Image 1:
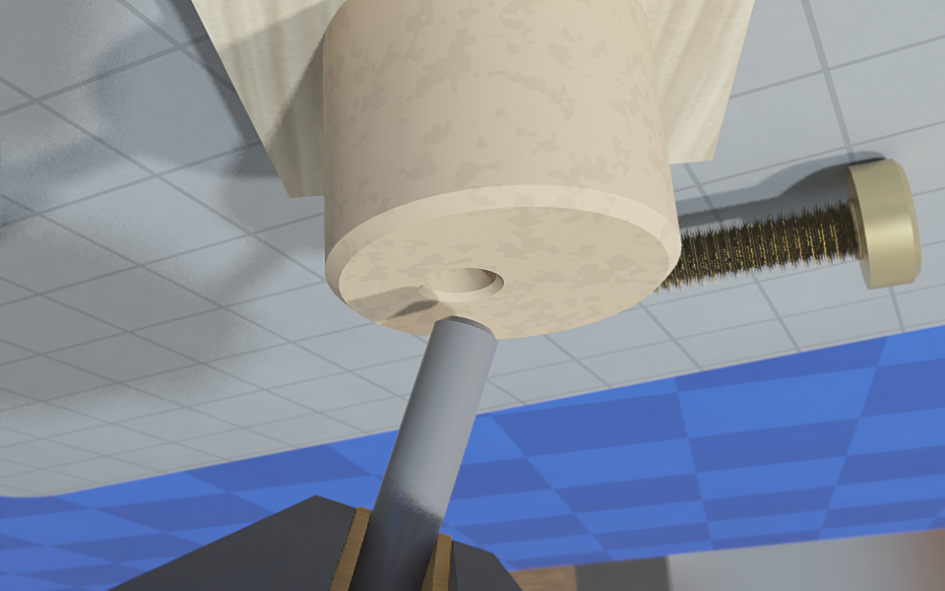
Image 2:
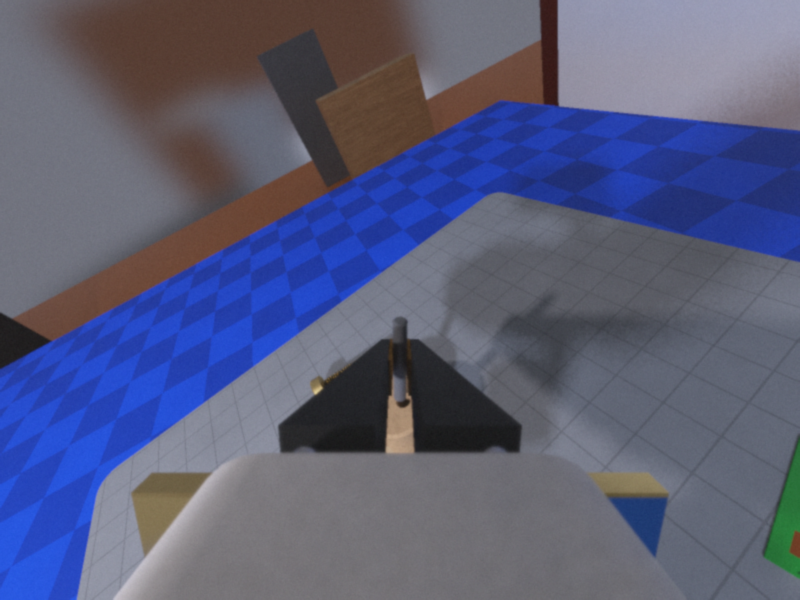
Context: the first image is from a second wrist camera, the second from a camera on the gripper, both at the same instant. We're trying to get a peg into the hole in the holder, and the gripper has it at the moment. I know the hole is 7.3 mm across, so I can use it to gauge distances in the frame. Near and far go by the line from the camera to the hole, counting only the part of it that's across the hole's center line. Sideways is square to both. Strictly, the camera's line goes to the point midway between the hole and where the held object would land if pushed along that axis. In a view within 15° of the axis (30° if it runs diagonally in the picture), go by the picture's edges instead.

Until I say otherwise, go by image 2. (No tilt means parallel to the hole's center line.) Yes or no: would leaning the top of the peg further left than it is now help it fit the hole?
yes

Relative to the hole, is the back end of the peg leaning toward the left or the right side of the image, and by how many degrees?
Toward the right side, 21.0 degrees

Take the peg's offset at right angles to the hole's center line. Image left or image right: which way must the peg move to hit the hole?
Image right

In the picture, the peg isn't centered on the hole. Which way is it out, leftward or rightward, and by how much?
Leftward, 1 mm

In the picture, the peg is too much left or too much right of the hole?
Too much left
